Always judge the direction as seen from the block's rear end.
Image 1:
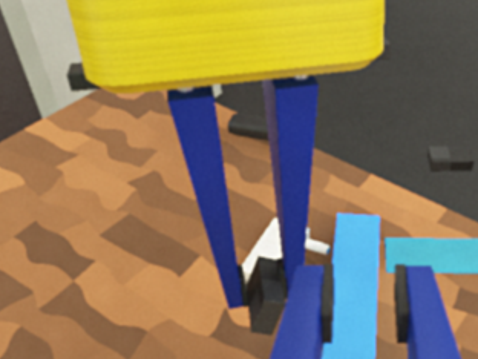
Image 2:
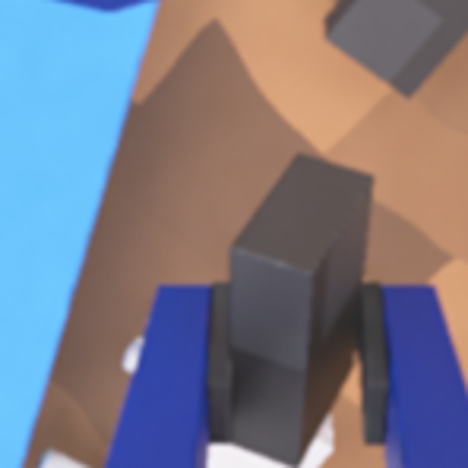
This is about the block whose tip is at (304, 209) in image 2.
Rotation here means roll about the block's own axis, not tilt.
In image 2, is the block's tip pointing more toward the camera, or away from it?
toward
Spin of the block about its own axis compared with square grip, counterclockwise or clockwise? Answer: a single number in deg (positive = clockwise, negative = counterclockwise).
-24
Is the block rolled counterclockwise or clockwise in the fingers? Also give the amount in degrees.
24° counterclockwise
